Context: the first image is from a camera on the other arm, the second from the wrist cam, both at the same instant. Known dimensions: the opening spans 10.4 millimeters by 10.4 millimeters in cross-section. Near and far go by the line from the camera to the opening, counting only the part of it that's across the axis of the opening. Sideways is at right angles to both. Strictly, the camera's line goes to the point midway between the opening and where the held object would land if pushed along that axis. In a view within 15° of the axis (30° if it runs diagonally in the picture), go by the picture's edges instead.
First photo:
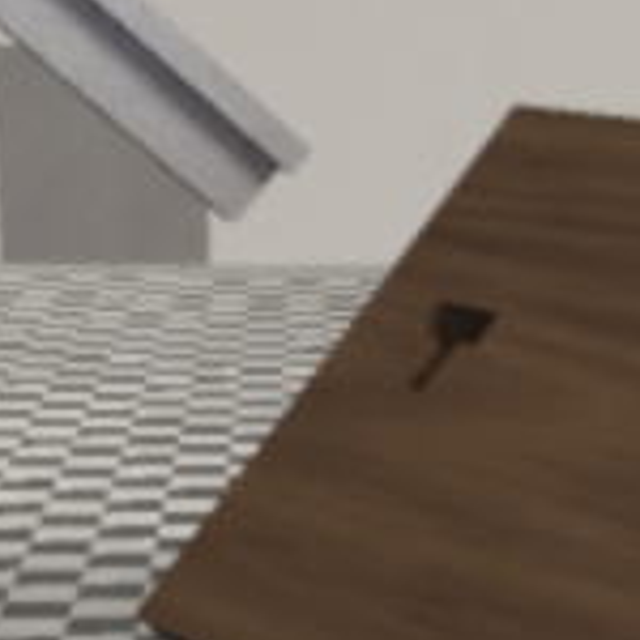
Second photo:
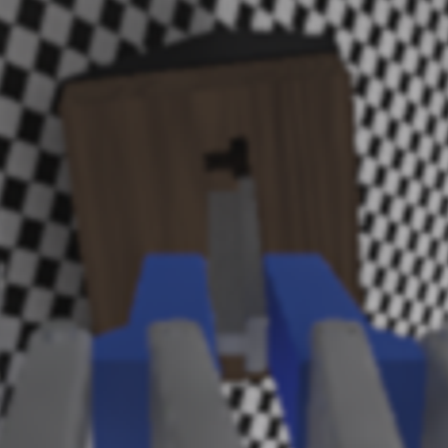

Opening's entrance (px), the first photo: (438, 347)
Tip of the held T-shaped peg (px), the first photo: (259, 180)
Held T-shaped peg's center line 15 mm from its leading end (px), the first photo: (136, 73)
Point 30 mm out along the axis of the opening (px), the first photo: (229, 138)
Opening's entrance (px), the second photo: (226, 160)
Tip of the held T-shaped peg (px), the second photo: (230, 199)
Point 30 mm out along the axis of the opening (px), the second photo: (237, 202)
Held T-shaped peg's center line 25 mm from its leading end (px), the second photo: (232, 242)
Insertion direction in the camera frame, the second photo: [-0.01, -0.40, 0.92]
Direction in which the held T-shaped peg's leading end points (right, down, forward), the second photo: [0.05, -0.41, 0.91]
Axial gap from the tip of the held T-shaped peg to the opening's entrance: 25.6 mm
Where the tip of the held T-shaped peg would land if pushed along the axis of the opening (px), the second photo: (222, 163)
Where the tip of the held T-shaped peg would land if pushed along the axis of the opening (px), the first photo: (436, 356)
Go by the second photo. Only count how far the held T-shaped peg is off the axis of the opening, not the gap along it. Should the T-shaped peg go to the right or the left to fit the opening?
It should go to the right.
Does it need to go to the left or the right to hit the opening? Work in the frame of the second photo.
right
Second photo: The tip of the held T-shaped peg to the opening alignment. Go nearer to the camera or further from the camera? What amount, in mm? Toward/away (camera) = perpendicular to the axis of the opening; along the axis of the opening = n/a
0.5 mm nearer
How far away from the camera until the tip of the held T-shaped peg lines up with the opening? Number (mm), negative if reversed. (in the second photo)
-0.5
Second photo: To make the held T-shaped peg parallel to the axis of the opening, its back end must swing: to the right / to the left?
Right
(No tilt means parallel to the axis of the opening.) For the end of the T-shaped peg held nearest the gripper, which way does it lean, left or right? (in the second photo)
left
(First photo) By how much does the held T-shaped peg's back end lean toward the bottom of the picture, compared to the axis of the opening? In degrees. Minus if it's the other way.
+3
